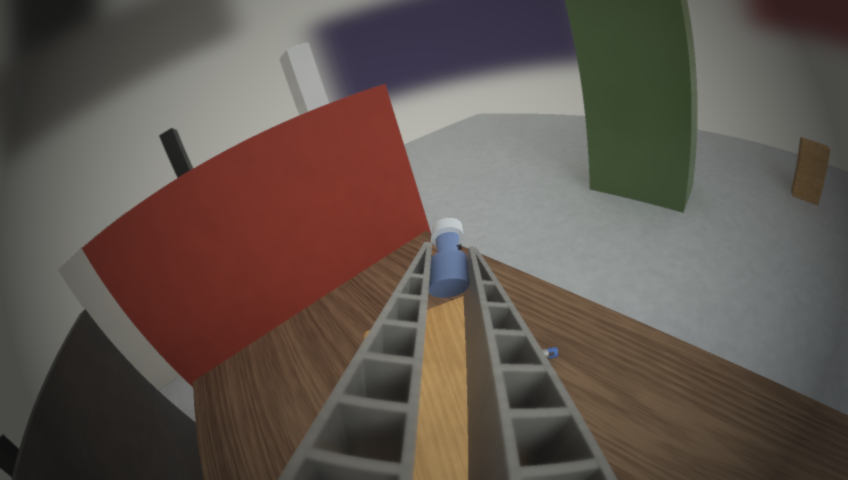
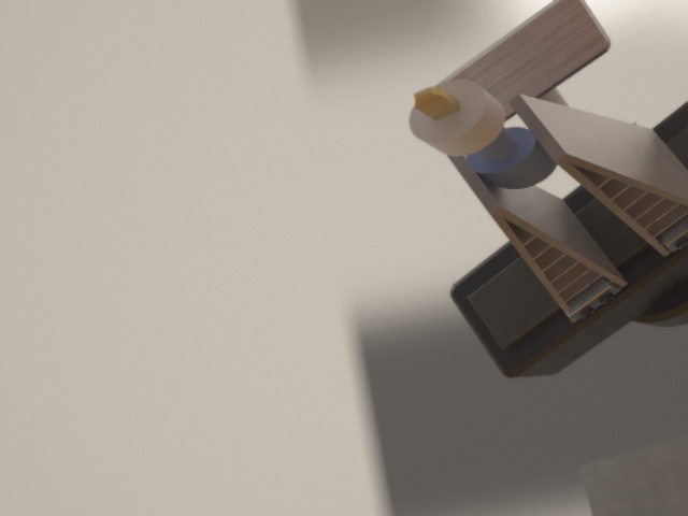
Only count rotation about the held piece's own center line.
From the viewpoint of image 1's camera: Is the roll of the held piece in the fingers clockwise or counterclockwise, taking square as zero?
counterclockwise

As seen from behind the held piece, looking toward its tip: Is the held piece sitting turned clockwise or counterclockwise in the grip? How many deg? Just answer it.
20.0° counterclockwise

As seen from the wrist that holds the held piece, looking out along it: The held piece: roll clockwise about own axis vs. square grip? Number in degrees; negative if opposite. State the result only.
-20.0
